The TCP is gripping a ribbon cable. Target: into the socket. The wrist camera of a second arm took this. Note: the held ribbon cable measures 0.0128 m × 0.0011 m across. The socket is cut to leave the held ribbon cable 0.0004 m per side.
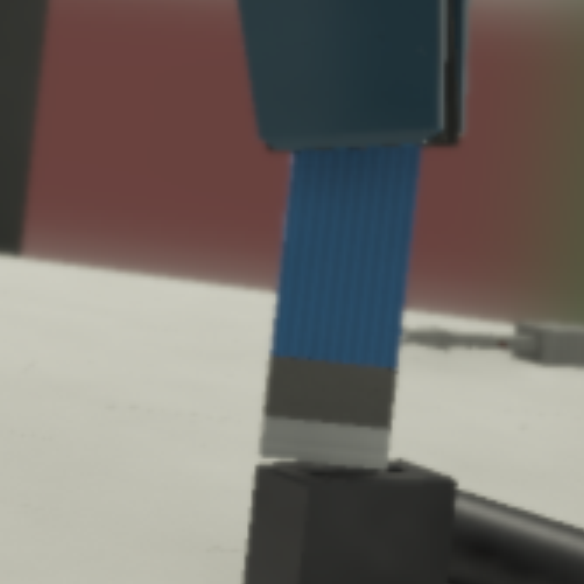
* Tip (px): [322, 462]
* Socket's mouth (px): [357, 470]
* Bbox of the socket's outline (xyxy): [300, 466, 413, 474]
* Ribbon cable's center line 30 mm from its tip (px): [356, 160]
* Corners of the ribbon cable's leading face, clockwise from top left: [257, 454], [383, 467], [386, 470], [260, 457]
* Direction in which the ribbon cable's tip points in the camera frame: [-0.12, 0.99, -0.02]
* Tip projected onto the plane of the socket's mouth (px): [321, 470]
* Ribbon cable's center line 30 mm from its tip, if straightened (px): [355, 160]
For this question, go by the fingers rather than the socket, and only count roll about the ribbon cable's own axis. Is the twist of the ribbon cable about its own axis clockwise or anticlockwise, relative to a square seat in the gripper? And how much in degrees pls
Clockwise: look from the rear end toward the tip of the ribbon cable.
Anticlockwise, 29.9°
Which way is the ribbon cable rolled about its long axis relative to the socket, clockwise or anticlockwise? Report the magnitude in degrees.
Clockwise, 25.7°
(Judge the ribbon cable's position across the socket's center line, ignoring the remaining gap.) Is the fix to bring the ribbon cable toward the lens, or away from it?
Away from the lens, 3.1 mm.
